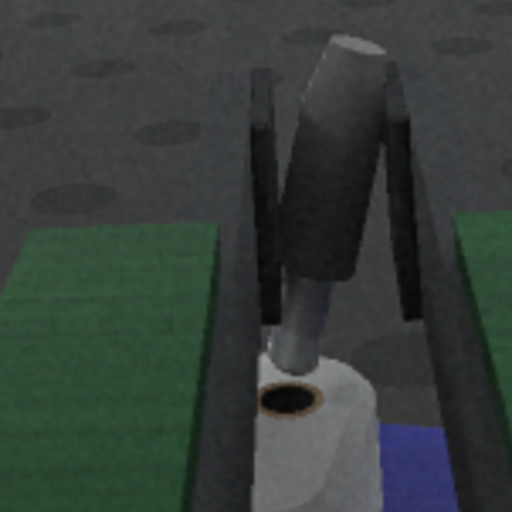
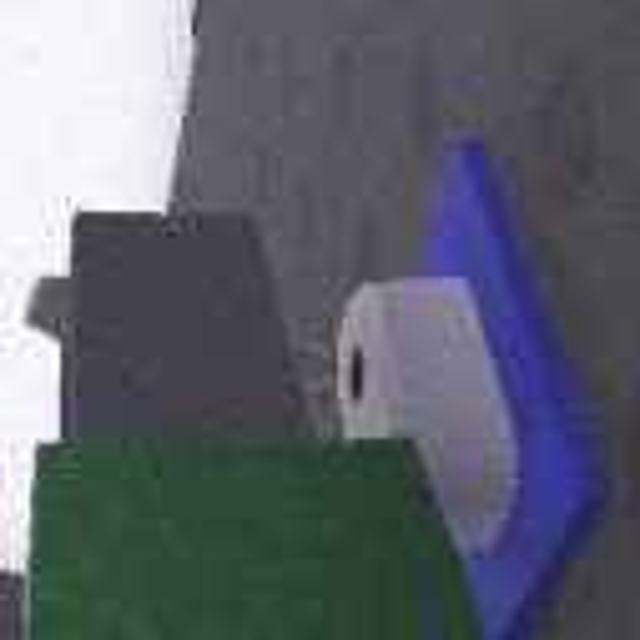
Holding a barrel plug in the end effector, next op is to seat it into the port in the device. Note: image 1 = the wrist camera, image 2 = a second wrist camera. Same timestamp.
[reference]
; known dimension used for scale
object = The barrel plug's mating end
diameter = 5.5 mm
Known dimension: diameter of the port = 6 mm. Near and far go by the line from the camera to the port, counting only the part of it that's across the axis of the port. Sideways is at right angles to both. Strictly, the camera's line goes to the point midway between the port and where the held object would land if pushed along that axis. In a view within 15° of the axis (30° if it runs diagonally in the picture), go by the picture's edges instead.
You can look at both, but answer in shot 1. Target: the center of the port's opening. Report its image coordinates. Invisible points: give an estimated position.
[287, 399]
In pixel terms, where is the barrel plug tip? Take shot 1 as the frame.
[290, 366]
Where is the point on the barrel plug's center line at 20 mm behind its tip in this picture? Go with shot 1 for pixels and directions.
[330, 175]
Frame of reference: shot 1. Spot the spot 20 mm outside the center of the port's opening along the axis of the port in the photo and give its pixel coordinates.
[274, 203]
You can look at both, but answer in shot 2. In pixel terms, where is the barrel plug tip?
[328, 371]
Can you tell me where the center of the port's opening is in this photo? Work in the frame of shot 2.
[356, 374]
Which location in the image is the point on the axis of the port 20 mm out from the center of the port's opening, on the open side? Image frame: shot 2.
[175, 377]
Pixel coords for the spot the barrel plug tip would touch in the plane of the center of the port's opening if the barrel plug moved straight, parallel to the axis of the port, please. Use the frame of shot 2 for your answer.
[357, 370]
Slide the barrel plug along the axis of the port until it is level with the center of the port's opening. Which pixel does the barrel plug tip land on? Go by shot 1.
[292, 399]
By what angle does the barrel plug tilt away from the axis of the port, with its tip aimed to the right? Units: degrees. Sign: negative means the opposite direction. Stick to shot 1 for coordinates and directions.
-16
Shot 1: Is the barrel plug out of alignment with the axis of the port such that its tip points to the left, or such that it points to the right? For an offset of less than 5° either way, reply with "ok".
left
